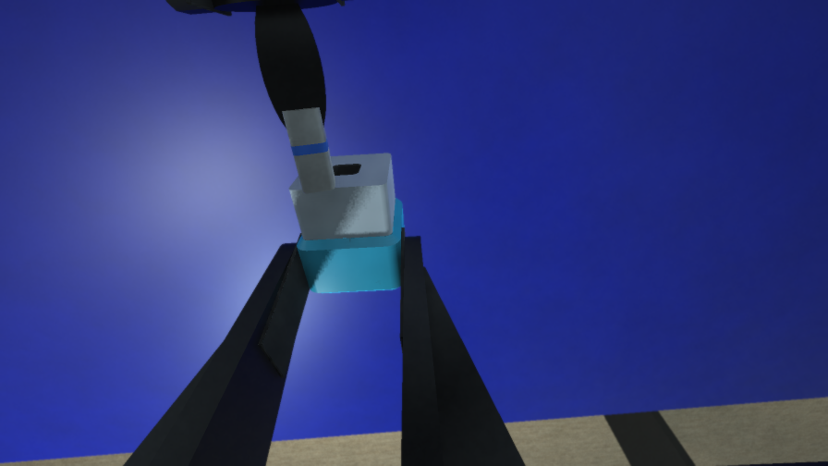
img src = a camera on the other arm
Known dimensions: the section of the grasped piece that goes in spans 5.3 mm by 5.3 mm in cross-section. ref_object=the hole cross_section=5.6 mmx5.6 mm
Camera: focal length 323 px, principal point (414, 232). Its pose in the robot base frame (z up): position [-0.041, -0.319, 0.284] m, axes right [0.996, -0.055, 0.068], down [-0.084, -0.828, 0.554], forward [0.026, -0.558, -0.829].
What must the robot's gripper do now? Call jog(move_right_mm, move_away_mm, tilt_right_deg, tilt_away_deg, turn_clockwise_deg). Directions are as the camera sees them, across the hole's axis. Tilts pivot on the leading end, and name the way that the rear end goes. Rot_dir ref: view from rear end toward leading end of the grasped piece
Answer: jog(5.0, 9.5, 0, -4, 12)

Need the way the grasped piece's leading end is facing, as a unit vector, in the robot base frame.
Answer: [0.02, -0.99, 0.11]

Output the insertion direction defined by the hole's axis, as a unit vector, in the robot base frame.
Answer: [0.00, -1.00, 0.04]

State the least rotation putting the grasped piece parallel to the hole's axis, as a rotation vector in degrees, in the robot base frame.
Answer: [4, 0, -1]

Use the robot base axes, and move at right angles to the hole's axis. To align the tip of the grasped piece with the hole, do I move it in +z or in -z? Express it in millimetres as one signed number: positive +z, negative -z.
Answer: -10

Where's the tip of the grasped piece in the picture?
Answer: (319, 186)

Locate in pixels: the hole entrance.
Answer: (345, 169)

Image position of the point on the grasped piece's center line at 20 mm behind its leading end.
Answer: (288, 50)

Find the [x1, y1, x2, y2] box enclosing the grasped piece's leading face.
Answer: [302, 180, 335, 194]

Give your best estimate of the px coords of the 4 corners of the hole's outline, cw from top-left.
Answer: (333, 165), (360, 163), (357, 173), (328, 175)

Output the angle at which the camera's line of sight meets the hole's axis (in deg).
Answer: 70°

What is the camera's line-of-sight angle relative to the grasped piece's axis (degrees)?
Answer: 72°

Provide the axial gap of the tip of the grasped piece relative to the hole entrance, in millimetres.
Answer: 1 mm

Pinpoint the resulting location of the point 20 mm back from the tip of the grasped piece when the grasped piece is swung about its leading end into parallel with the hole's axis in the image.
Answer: (288, 50)

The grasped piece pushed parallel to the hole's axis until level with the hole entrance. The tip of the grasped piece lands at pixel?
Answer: (321, 192)
